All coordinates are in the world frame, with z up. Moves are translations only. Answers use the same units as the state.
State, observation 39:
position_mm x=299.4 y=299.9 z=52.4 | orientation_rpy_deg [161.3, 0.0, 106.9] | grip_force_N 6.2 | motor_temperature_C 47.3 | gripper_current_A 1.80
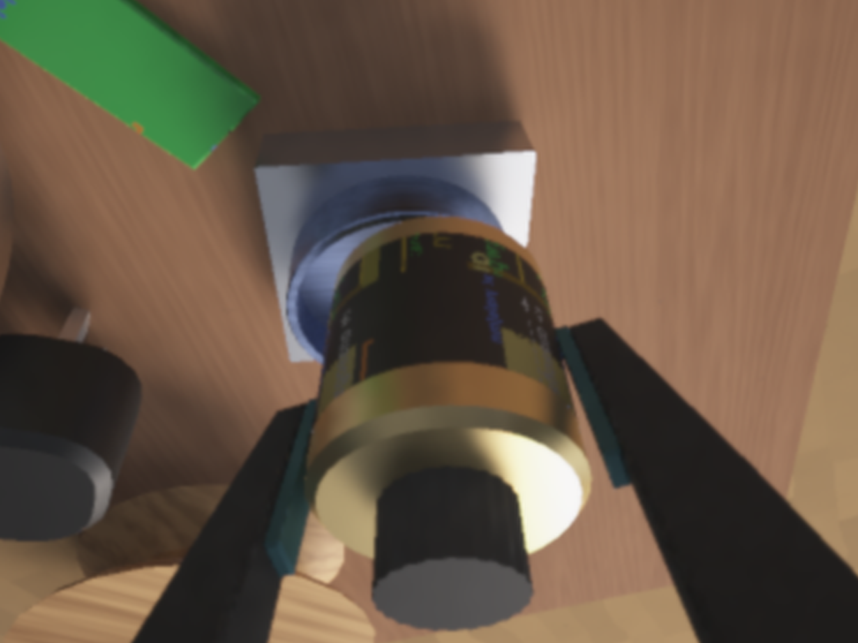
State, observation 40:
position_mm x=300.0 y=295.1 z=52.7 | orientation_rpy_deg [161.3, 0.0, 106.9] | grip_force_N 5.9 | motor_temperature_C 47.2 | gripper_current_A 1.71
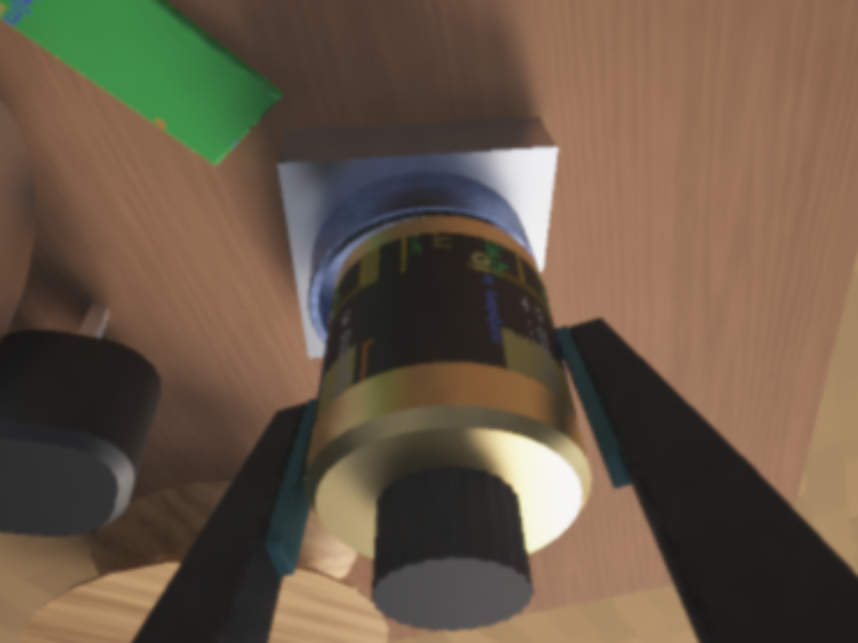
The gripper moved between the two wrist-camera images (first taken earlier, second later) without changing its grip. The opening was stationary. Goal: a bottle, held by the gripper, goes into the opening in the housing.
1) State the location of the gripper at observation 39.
x=299.4 y=299.9 z=52.4
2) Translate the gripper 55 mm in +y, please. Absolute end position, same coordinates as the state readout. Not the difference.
x=300.0 y=350.1 z=52.7
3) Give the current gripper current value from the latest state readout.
1.71 A
